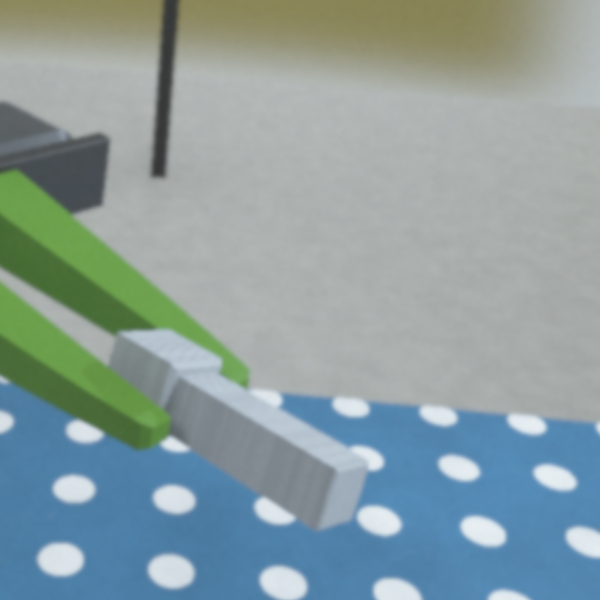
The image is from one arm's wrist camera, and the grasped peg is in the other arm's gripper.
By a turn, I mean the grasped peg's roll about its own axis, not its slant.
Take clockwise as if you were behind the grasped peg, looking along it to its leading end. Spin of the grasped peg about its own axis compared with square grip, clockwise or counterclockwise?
counterclockwise

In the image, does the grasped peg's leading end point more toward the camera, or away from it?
toward

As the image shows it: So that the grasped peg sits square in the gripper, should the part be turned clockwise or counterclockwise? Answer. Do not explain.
counterclockwise

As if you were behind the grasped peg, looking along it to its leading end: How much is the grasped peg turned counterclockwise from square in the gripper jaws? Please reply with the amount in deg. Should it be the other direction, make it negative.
17
